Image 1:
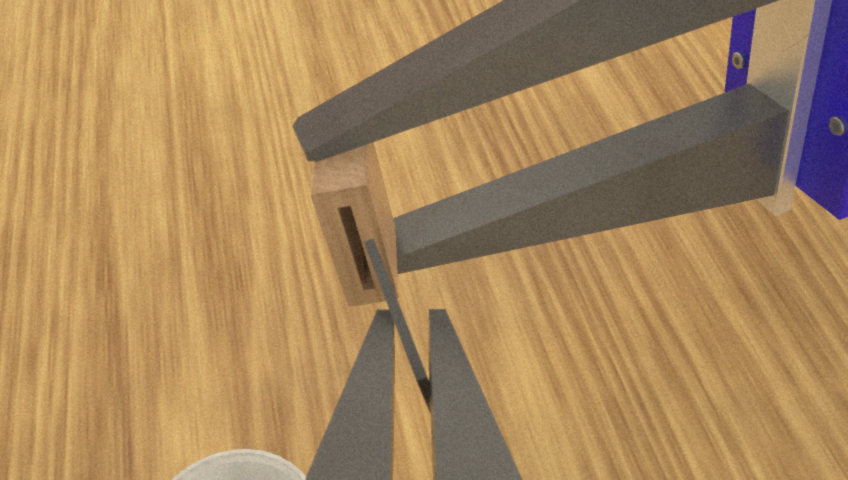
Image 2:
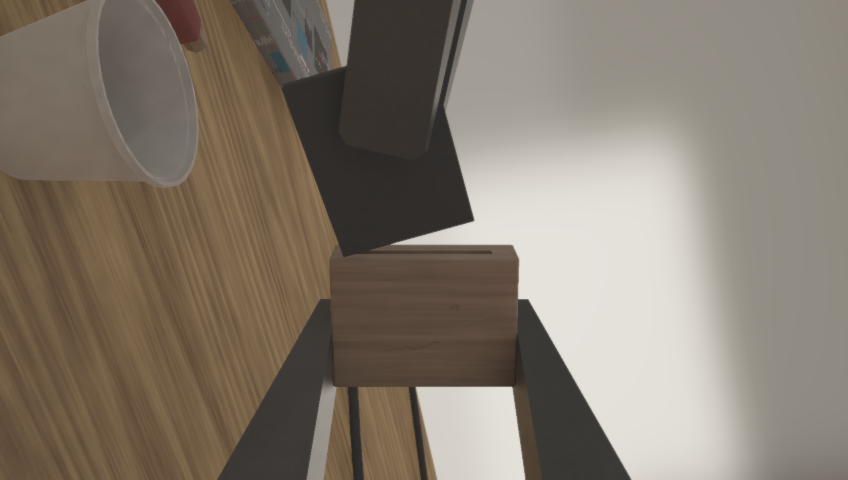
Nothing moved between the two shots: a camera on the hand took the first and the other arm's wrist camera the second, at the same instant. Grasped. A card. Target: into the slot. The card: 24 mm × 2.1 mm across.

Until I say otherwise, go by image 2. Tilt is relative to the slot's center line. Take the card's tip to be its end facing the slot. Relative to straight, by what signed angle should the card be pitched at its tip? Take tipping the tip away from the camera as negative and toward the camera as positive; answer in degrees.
+15°

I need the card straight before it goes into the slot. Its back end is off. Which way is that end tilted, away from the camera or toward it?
Toward the camera.

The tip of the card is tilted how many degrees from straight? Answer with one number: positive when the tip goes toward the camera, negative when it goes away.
-15°

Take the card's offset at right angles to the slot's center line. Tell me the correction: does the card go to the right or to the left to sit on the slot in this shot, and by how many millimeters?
To the right, 2.8 millimeters

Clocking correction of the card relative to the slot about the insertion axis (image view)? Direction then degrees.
CW 2 deg

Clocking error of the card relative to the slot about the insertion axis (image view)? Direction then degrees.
CCW 2 deg

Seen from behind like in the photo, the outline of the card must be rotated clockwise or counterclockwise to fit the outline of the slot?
clockwise

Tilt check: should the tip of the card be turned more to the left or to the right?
left

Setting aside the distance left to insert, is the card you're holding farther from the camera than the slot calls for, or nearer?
Nearer

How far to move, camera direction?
4.2 mm away from the camera.

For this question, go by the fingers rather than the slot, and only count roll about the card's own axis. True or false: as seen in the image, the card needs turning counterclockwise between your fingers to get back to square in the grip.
False

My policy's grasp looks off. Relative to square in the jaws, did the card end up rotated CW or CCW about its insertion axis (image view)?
CCW

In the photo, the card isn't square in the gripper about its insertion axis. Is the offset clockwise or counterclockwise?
Counterclockwise
